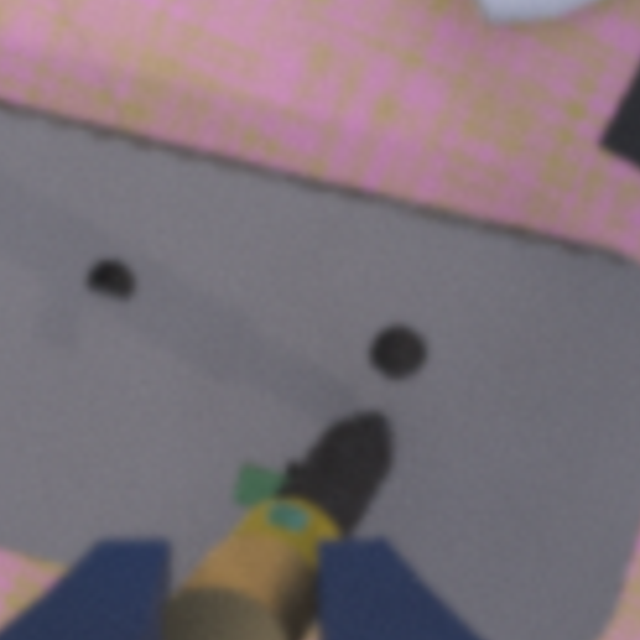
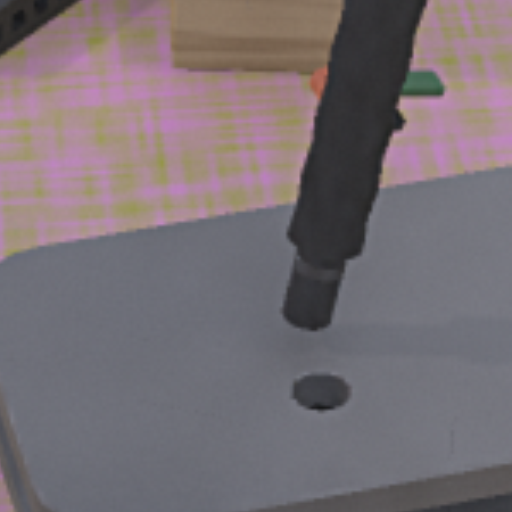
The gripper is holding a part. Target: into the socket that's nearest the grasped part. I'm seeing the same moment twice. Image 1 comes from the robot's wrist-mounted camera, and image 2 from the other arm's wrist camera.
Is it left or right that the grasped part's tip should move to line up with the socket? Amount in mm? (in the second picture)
Right, 2 mm
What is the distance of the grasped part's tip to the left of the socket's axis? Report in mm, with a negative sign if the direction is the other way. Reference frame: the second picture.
2
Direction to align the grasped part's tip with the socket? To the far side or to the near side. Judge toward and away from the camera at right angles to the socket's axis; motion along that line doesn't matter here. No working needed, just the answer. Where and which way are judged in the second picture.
Near side
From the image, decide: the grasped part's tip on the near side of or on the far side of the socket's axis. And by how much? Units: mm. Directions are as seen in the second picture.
Far side, 8 mm
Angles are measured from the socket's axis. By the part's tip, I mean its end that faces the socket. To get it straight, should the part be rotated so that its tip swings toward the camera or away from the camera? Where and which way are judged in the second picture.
Away from the camera
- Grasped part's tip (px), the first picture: [370, 433]
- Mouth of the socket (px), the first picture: [398, 353]
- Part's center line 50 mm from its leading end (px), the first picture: [243, 615]
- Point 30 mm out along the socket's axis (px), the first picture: [424, 427]
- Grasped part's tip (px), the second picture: [306, 317]
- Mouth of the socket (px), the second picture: [320, 390]
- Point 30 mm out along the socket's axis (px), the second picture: [330, 113]
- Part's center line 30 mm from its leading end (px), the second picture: [378, 23]
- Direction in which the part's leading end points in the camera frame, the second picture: [-0.13, 0.81, 0.58]
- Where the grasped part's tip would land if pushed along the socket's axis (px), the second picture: [305, 337]
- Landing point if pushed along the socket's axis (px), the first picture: [369, 427]
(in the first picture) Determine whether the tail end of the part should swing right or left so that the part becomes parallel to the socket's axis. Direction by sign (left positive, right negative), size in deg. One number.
-13
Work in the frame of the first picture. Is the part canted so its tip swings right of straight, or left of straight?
Right
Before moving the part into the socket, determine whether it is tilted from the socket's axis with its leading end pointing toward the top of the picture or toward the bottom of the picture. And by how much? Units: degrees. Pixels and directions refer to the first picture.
Up, 1 degree
